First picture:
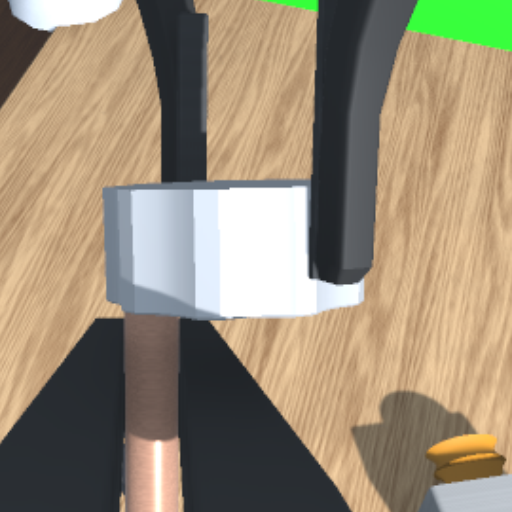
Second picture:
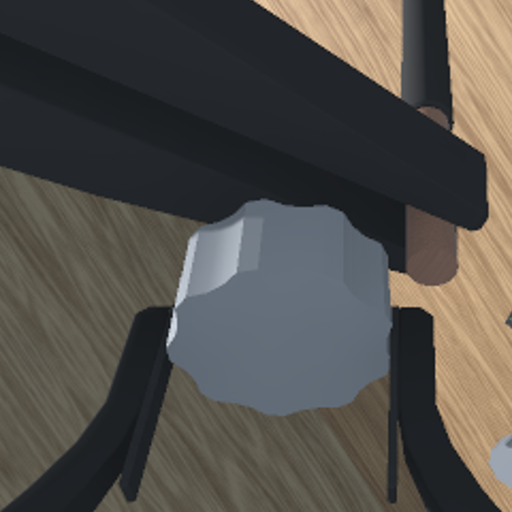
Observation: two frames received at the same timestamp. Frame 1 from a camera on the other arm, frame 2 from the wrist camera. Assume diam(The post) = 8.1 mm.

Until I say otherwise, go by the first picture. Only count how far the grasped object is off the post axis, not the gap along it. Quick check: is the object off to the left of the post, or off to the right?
It's off to the right.
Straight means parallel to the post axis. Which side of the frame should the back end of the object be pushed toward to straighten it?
Right
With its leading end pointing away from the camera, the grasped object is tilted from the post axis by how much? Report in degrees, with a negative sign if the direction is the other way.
-3
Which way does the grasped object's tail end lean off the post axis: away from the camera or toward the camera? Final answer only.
Away
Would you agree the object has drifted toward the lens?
Yes
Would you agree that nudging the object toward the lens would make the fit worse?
Yes
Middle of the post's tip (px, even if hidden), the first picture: [151, 280]
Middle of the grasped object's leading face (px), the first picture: [234, 298]
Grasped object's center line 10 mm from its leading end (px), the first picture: [233, 219]
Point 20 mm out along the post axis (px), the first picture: [151, 142]
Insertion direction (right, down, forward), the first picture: [0.00, 0.97, 0.22]
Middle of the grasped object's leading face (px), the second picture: [287, 278]
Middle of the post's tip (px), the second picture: [432, 268]
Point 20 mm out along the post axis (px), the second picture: [435, 369]
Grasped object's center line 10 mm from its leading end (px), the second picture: [284, 326]
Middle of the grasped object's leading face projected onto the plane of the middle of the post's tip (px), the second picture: [288, 272]
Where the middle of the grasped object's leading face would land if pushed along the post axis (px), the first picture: [234, 309]
